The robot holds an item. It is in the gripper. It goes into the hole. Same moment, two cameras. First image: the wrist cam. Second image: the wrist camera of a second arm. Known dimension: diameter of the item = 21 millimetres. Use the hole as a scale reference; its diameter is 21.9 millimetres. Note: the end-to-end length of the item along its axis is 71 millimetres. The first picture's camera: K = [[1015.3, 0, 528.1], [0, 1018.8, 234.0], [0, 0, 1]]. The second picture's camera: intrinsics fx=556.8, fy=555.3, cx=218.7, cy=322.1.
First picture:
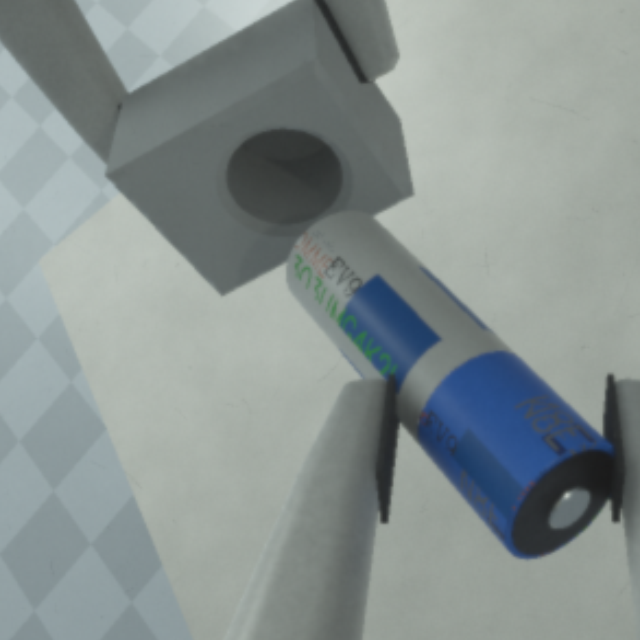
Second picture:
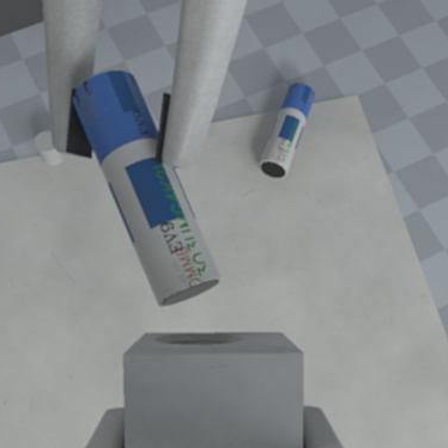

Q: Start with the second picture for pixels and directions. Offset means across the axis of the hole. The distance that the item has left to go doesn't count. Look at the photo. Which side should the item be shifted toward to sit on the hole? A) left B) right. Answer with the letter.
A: B
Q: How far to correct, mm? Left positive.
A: -2.5 mm
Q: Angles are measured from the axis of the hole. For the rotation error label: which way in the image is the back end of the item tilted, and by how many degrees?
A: Left, 22.2°
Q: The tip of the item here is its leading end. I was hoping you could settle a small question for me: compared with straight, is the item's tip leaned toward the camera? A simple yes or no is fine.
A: Yes
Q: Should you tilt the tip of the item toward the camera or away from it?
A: away
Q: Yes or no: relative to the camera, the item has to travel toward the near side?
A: Yes
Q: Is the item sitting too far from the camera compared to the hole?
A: Yes
